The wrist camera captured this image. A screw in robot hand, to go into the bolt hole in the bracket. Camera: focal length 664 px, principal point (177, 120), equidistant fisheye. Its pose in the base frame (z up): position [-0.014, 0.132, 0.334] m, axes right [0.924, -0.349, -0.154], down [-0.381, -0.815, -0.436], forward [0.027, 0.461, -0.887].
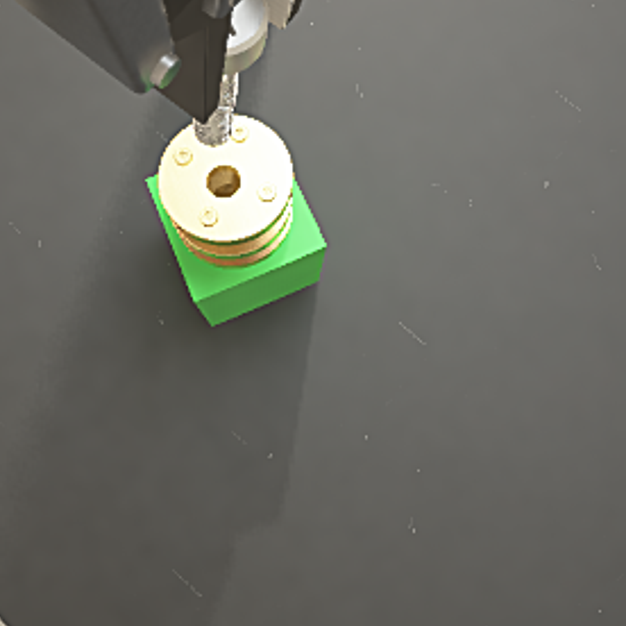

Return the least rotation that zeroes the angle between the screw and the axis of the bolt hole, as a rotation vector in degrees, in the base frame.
[-3, -6, 0]
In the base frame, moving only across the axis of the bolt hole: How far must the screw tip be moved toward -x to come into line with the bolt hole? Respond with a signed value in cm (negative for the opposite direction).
0.1
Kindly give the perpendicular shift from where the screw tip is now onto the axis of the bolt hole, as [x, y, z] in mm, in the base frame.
[-0.5, 1.1, 0.0]
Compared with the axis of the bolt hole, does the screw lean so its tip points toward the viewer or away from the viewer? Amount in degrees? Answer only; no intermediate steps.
Away, 2°
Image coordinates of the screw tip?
(213, 129)
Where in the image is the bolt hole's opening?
(223, 181)
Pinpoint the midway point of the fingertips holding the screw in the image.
(217, 39)
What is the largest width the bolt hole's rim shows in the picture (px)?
36 px
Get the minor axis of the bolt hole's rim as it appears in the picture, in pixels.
33 px
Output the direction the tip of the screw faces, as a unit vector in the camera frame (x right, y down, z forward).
[0.04, 0.43, 0.90]
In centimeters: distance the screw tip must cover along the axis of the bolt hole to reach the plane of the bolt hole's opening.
4.5 cm
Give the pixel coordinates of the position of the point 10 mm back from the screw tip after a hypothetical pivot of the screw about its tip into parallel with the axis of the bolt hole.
(209, 114)
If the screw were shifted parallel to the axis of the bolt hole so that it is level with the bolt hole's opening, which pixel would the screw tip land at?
(226, 183)
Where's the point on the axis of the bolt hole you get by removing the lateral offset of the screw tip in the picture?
(209, 127)
